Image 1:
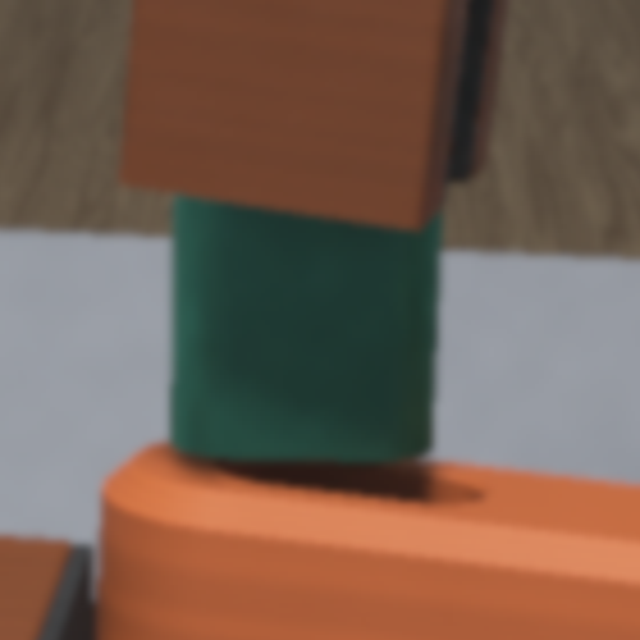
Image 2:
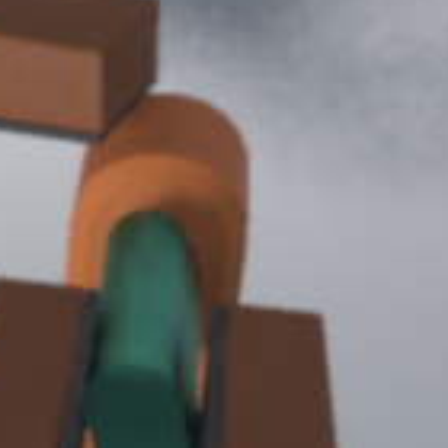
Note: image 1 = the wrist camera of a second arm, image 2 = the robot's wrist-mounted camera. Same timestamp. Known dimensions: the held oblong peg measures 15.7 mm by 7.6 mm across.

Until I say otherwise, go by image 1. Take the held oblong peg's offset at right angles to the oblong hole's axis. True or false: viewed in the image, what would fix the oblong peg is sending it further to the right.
True
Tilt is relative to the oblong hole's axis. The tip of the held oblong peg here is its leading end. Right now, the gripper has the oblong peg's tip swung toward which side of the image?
Right
